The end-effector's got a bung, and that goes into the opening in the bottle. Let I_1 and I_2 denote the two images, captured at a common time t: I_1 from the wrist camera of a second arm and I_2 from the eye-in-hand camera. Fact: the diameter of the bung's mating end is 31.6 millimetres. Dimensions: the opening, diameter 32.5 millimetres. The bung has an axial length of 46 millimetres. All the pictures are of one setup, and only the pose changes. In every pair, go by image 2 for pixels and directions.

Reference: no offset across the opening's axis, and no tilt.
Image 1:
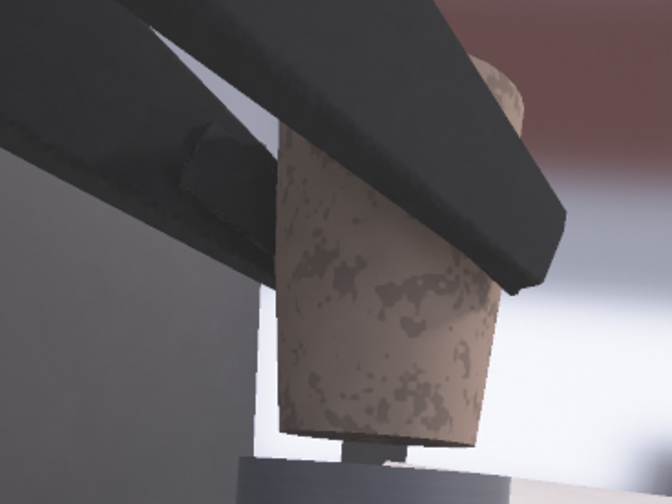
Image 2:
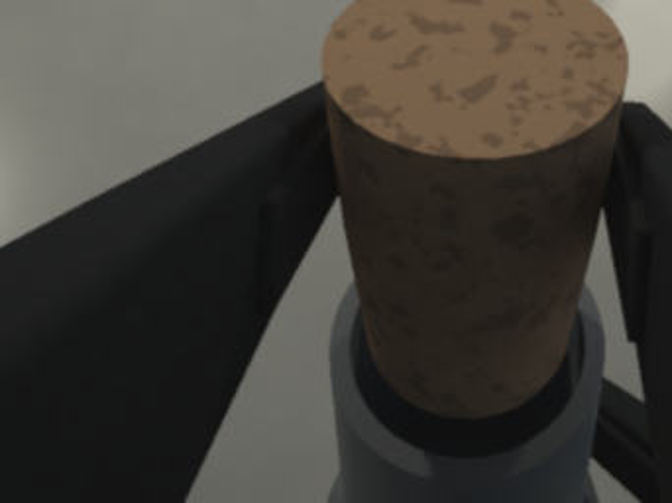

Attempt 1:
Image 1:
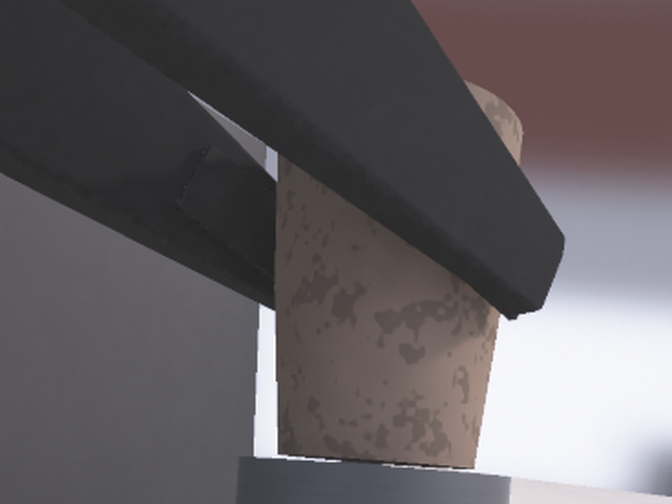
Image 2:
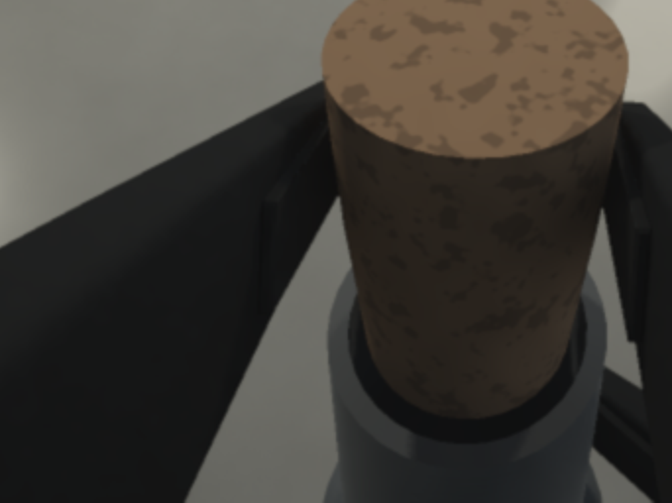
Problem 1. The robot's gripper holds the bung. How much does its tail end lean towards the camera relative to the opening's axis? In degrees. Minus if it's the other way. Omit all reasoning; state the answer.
0
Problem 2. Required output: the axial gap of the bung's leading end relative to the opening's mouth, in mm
0.7 mm

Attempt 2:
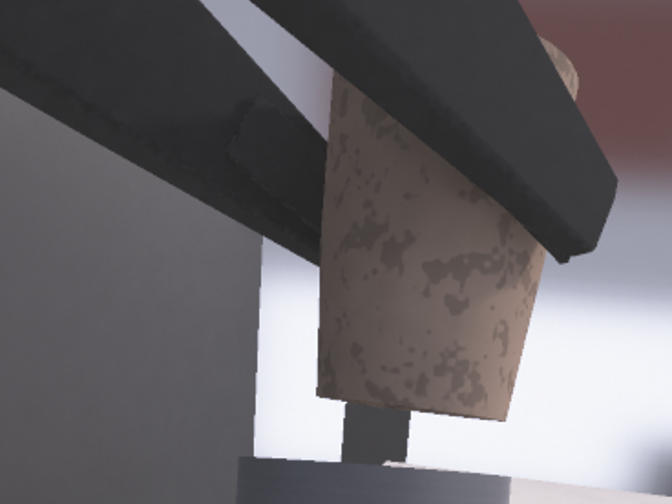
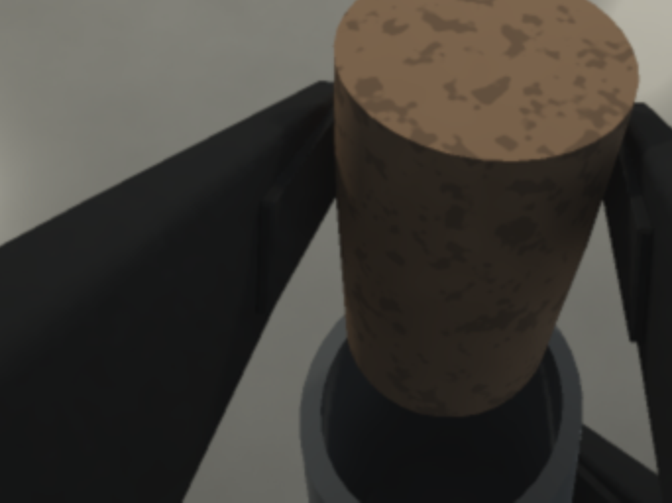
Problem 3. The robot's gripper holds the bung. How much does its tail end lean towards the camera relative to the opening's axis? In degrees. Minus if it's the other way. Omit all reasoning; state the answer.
0
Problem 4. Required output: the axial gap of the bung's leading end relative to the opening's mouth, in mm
8.8 mm

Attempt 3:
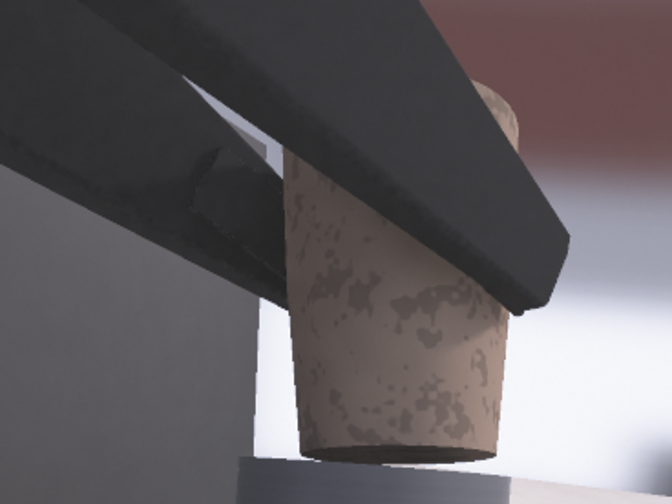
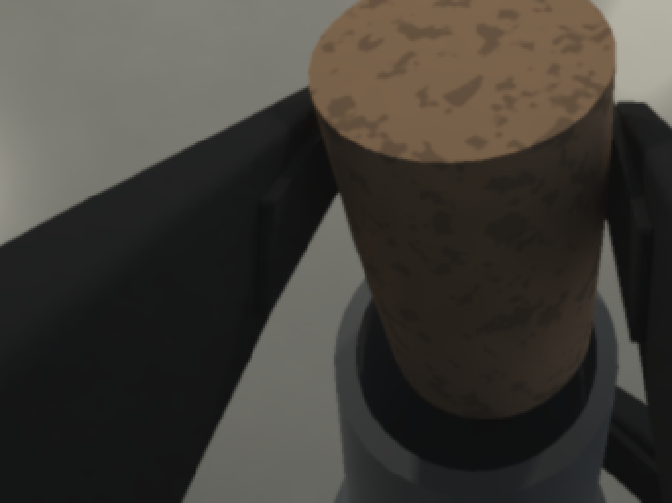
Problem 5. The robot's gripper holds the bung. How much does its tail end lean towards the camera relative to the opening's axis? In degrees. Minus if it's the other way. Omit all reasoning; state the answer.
+1
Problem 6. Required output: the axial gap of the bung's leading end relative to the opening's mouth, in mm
1.8 mm
